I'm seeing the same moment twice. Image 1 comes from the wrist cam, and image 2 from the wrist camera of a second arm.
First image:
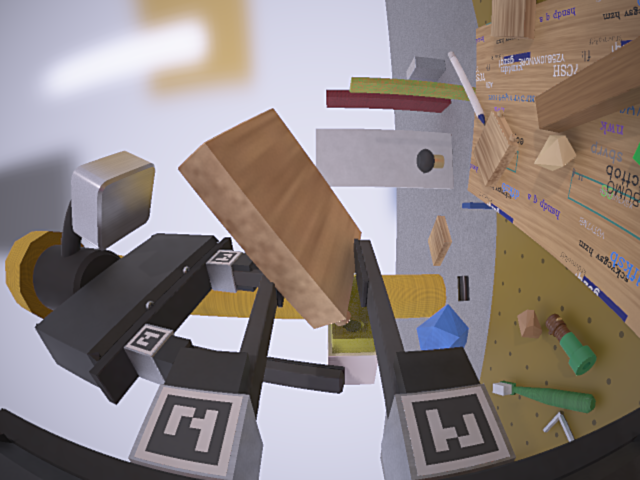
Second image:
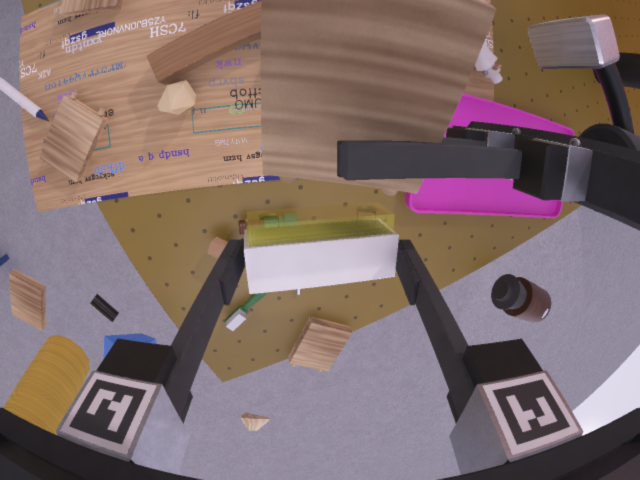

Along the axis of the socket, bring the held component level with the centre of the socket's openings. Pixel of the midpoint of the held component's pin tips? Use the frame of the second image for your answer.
(338, 211)

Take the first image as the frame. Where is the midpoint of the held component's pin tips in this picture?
(350, 286)

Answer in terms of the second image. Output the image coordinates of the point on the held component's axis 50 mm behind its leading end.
(369, 42)

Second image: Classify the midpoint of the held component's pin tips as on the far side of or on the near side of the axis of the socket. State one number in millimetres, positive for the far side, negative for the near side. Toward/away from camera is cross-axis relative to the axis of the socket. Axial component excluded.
+1.3

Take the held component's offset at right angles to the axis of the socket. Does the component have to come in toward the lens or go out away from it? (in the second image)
in

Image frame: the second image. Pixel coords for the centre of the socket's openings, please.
(319, 212)

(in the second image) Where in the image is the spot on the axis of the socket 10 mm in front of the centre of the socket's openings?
(318, 184)

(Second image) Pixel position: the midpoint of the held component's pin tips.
(339, 184)

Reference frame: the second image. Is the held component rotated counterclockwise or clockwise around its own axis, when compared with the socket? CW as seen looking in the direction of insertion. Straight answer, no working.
Clockwise

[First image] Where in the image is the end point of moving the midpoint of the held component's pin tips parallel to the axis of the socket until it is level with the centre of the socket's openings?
(349, 307)

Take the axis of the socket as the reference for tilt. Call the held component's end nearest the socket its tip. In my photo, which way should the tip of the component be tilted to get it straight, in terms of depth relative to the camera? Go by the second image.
Toward the camera

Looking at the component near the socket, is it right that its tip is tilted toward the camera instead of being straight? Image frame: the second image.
No

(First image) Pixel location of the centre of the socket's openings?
(349, 296)

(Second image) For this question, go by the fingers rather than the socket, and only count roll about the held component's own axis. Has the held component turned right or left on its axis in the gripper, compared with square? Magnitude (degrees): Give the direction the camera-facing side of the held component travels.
Left, 14°

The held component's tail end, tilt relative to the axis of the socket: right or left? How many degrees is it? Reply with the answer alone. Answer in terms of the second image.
Right, 7°

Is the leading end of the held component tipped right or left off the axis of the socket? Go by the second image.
Left

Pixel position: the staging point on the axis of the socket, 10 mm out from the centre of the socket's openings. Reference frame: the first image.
(350, 276)

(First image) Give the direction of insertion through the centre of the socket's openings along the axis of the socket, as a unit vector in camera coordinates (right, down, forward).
[0.01, 0.91, 0.42]

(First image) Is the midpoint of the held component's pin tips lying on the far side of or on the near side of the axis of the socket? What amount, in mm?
Near side, 6.9 mm

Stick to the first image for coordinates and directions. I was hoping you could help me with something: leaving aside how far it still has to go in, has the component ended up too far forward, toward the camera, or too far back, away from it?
forward
